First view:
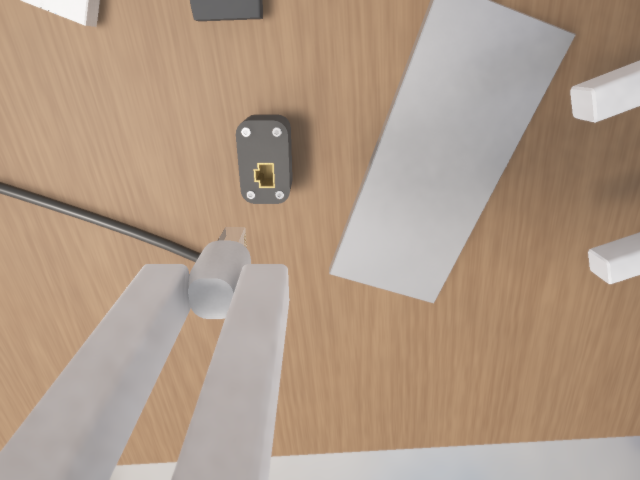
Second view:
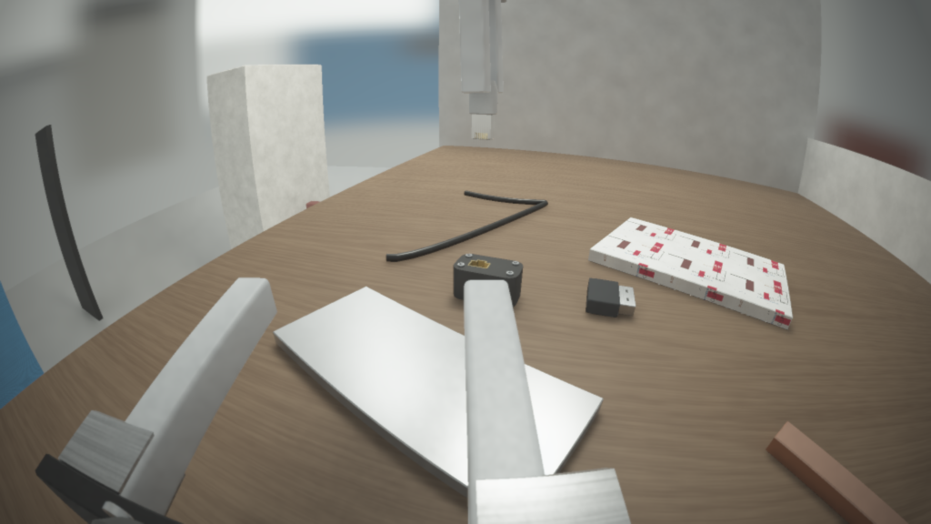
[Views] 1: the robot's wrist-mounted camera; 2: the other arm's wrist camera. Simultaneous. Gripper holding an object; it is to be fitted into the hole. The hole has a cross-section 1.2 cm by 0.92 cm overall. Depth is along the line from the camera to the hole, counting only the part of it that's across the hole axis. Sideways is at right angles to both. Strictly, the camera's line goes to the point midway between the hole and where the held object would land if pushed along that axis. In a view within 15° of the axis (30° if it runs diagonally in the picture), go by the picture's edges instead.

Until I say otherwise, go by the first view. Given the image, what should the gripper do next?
It's lined up and straight, so push it straight in.

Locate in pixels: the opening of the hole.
[266, 175]

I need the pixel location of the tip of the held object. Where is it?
[236, 242]

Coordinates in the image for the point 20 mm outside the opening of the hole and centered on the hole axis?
[261, 187]

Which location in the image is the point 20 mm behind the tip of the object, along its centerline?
[224, 271]

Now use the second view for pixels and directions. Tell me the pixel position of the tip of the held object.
[482, 138]

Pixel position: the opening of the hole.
[479, 264]

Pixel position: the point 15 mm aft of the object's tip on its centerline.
[483, 113]

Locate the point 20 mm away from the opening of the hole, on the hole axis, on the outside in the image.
[480, 236]

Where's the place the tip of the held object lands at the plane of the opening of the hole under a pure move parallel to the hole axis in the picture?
[479, 264]

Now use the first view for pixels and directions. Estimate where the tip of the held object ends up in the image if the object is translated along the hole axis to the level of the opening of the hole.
[266, 175]
